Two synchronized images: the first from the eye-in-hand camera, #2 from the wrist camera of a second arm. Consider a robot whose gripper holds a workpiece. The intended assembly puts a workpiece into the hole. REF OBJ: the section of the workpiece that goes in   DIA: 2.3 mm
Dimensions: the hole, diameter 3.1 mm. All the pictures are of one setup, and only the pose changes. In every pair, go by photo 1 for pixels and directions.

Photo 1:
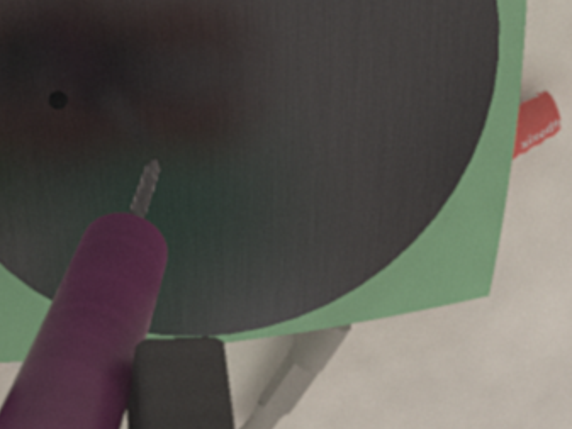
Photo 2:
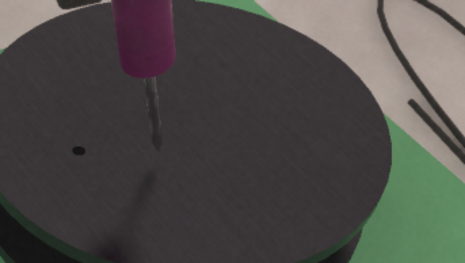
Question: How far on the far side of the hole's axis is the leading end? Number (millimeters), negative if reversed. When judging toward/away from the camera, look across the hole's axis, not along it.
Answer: +11.0
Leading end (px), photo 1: (155, 159)
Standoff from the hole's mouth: 2.6 mm

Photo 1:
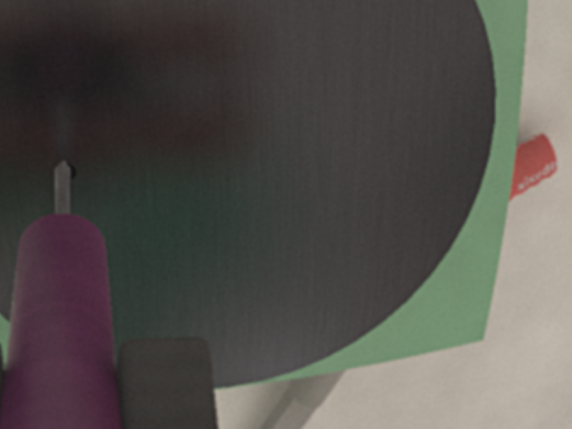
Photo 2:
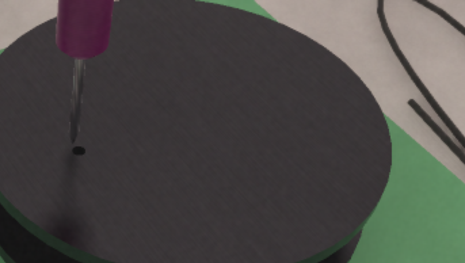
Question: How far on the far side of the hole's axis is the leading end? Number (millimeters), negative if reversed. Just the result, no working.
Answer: -2.2
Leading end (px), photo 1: (62, 161)
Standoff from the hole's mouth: 0.6 mm
